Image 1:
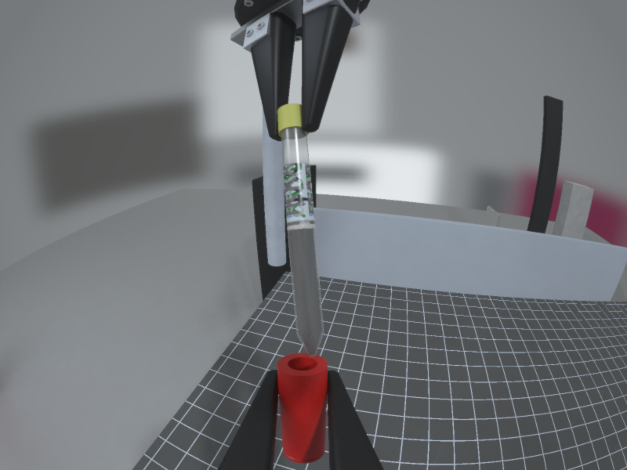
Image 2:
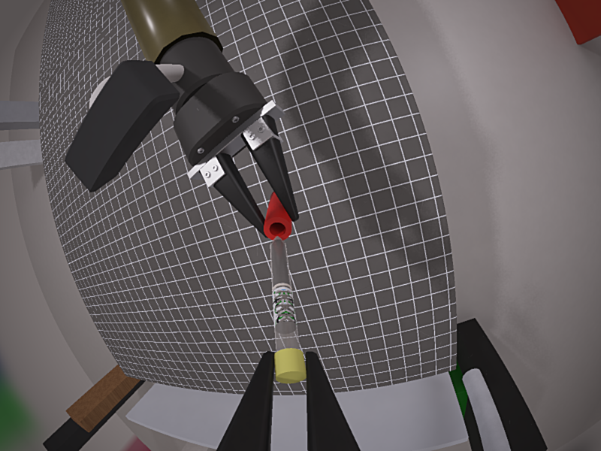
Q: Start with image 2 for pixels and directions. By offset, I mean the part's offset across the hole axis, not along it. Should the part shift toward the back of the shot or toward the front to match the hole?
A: Toward the front
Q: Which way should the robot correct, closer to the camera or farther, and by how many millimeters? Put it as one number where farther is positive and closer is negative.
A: -6 mm
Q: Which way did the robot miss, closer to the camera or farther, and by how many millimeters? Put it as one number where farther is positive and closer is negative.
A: +6 mm
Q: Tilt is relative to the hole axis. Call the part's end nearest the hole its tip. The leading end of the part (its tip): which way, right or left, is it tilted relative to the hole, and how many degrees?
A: Left, 6°
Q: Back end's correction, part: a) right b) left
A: b
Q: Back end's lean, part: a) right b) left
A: a
